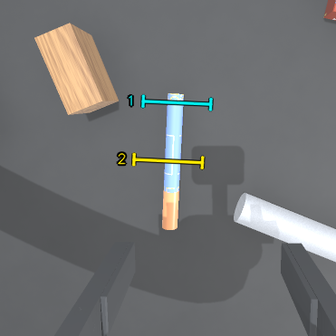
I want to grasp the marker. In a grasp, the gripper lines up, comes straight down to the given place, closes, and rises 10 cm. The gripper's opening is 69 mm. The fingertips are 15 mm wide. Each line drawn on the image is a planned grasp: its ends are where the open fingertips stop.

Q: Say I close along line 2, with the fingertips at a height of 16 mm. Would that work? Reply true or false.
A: false
